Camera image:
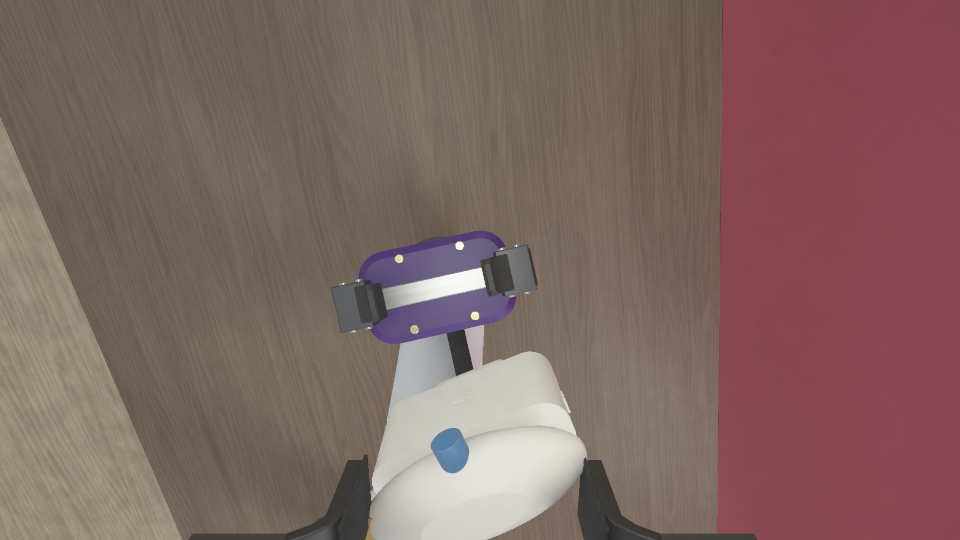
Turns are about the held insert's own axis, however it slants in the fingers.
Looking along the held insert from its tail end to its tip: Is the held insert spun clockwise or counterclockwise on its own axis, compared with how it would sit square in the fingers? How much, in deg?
23 degrees counterclockwise
